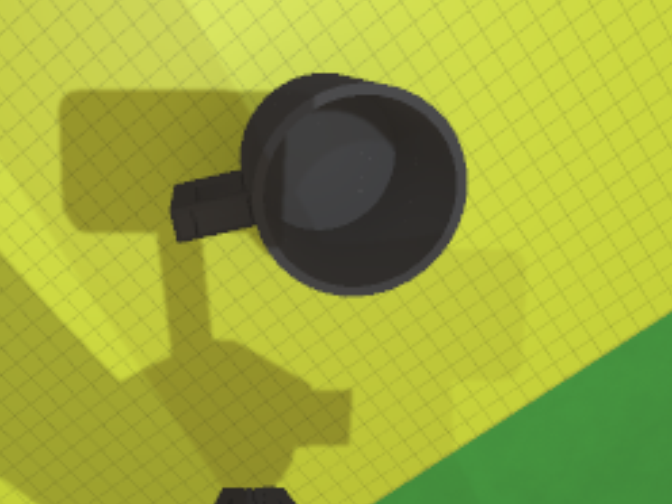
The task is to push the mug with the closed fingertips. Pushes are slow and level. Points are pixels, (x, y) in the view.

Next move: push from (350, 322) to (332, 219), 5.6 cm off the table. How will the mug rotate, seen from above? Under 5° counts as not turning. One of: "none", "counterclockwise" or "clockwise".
none
